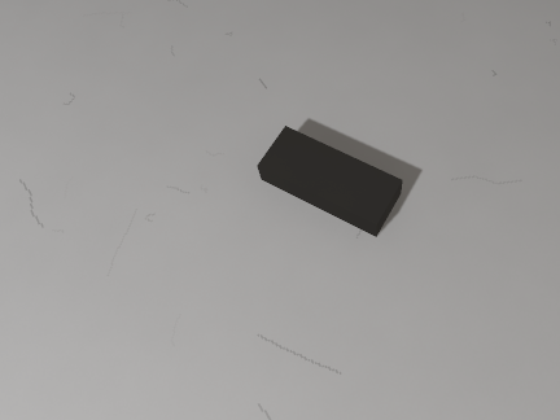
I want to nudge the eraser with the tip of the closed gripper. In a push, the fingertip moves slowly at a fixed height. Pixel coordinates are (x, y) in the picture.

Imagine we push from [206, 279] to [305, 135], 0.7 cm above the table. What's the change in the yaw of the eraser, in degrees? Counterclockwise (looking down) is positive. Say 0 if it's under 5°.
-48
